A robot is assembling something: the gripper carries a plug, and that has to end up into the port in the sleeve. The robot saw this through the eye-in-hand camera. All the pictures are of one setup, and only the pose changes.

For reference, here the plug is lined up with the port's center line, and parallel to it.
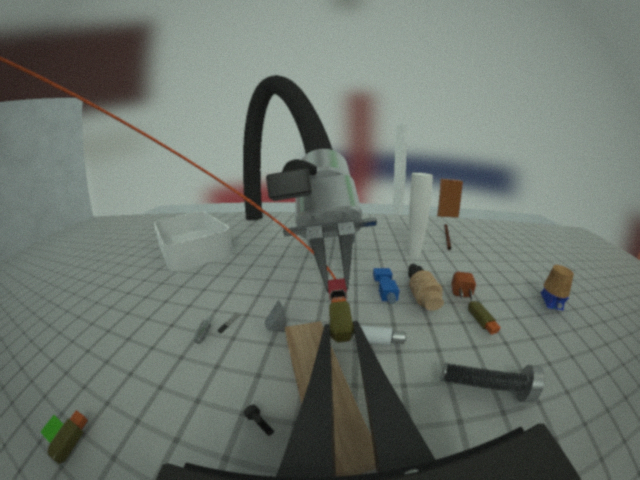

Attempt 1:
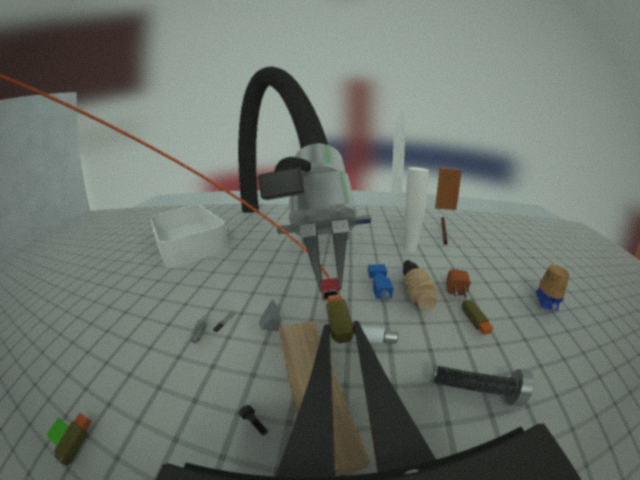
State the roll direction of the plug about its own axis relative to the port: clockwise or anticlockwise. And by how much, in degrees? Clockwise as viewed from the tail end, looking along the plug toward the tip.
Anticlockwise, 2°

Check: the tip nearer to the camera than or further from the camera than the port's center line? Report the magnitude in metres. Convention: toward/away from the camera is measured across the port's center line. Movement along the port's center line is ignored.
Nearer, 0.004 m
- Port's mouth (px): (330, 295)
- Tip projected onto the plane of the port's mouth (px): (333, 291)
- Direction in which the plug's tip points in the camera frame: [-0.07, -0.30, 0.95]

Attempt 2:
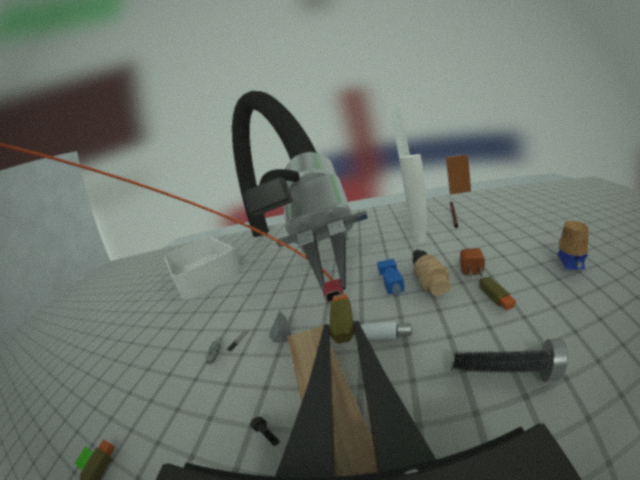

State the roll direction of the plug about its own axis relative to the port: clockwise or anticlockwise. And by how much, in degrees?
Clockwise, 1°

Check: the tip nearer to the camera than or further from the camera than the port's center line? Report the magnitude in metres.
Nearer, 0.001 m
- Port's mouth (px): (333, 296)
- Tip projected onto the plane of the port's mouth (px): (340, 294)
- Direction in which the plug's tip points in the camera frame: [0.05, -0.32, 0.95]

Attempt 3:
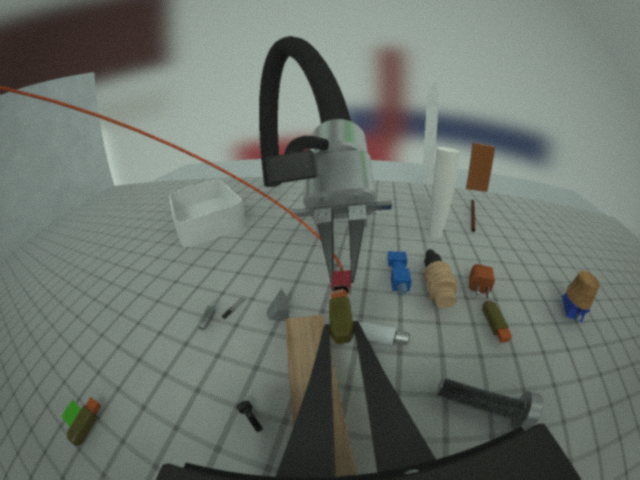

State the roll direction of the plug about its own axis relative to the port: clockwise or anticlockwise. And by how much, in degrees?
Anticlockwise, 6°

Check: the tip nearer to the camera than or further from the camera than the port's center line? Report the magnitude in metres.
Further, 0.001 m
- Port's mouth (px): (340, 290)
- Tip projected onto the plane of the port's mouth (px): (339, 291)
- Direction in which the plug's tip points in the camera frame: [0.01, -0.44, 0.90]

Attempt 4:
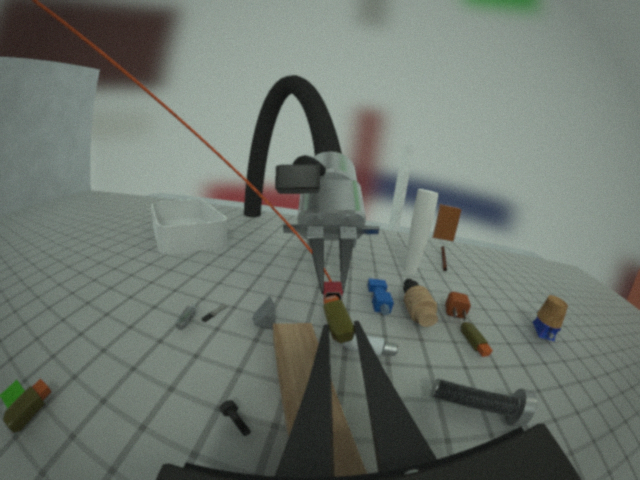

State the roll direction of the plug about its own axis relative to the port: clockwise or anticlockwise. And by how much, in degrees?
Anticlockwise, 12°

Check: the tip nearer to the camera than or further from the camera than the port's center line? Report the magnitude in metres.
Further, 0.001 m
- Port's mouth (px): (333, 297)
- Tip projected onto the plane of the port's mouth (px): (330, 298)
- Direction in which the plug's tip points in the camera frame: [-0.15, -0.28, 0.95]

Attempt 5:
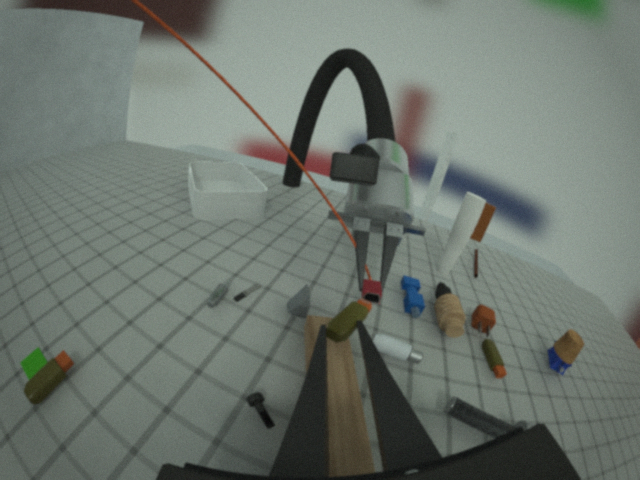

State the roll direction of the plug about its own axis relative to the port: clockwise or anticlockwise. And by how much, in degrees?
Clockwise, 4°

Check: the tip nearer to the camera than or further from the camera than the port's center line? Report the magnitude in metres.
Further, 0.001 m
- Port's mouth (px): (371, 297)
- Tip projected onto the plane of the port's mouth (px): (365, 299)
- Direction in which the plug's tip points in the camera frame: [0.56, -0.22, 0.80]

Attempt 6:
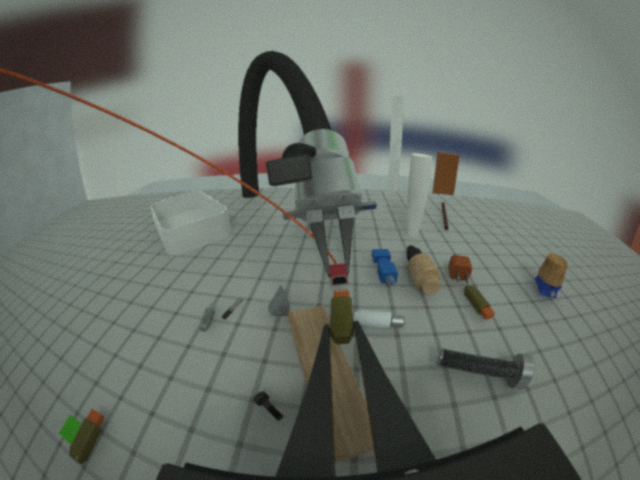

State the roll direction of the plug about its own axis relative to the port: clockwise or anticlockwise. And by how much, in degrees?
0°

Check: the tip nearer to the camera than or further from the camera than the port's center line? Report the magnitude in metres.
Nearer, 0.002 m
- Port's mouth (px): (339, 280)
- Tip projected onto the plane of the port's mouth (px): (339, 278)
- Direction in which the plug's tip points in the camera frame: [0.06, -0.46, 0.89]

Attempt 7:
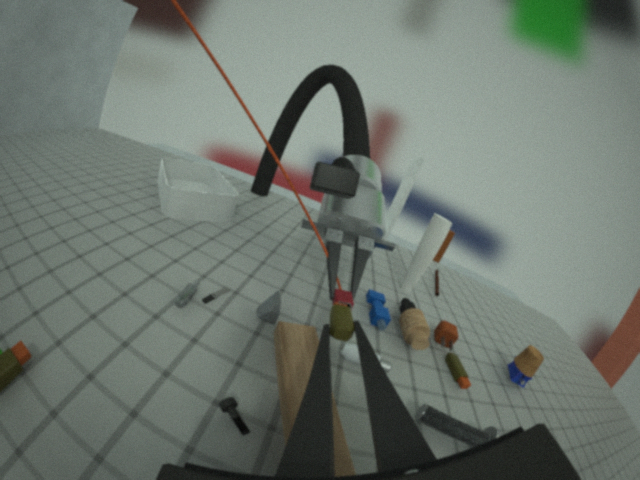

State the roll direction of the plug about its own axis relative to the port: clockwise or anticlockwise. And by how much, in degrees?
Anticlockwise, 1°

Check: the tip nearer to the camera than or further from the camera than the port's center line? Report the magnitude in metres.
Nearer, 0.001 m
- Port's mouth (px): (343, 307)
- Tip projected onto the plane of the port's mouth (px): (339, 306)
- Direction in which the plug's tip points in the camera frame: [0.05, -0.11, 0.99]
